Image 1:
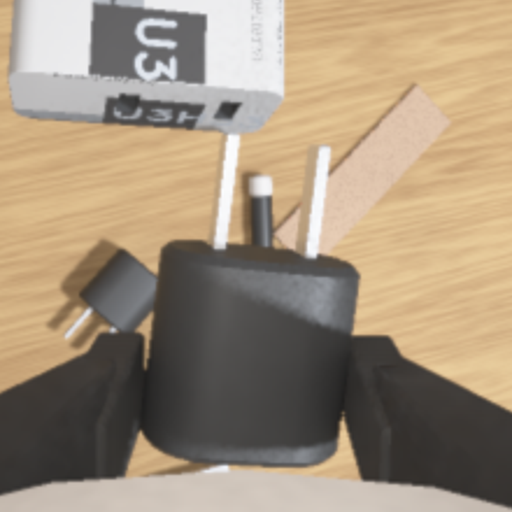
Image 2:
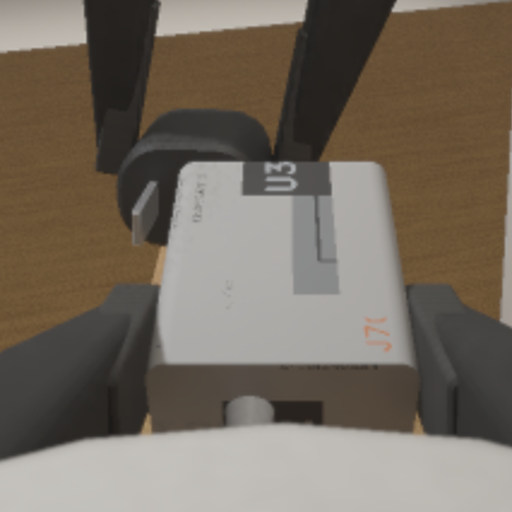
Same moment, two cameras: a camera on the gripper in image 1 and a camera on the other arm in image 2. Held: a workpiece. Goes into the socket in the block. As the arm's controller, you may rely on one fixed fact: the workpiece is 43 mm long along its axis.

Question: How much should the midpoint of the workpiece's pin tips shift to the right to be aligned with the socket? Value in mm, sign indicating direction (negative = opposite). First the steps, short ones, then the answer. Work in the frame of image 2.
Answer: Tip at [173, 231], socket at [257, 205]
Gap along the axis ≈ 1.3 mm
Pushed straight in, it lands at [172, 236]
Its miss has a component of 81.5 px to the left
Scale that way ≈ 6.05 px/mm
Offset = 81.5 / 6.05 = 13.5 mm
Answer: 13.5

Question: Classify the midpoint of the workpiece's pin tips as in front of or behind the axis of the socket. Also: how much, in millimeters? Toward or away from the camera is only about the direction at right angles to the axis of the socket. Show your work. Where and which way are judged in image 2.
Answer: Image 2: tip at [173, 231], socket at [257, 205]
Image 1: tip at [275, 138], socket at [178, 107]
Let g be the gap along the axis, d the offset away from image 2's camera, and s the offset to the right in image 2
s ≈ -13.5 mm
In image 2 it looks -4.8 mm out along the axis: 0.61 g - 0.79 d - 0.06 s = -4.8
In image 1 it looks 3.8 mm out along the axis: 0.95 g + 0.32 d = 3.8
Solving: g = 1.3 mm, d = 8.1 mm
Answer: 8.1 mm behind

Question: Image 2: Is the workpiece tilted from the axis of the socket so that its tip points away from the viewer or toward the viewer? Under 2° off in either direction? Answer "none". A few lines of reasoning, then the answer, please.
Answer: Tip at [173, 231]
30 mm back along its center line: [199, 173]
If it were straight, that would be at [189, 134]
The difference has a component of 34.1 px away from the viewer
At about 4.16 px/mm, that's 34.1 / 4.16 = 8.2 mm
Its back end leans asin(8.2 / 30) = 16° that way, so its tip points toward the viewer
Answer: toward

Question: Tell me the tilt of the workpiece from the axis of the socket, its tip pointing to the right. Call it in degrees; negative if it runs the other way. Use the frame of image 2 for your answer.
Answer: -5

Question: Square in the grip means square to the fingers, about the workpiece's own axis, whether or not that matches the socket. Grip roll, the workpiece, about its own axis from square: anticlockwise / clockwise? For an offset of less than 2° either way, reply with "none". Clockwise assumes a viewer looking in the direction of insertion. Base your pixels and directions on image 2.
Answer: clockwise
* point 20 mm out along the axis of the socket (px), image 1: [173, 262]
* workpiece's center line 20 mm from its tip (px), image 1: [257, 281]
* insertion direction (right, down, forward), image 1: [0.01, -0.98, 0.22]
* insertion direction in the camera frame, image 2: [0.00, 0.55, -0.83]
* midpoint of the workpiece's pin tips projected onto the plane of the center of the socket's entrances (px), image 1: [275, 129]
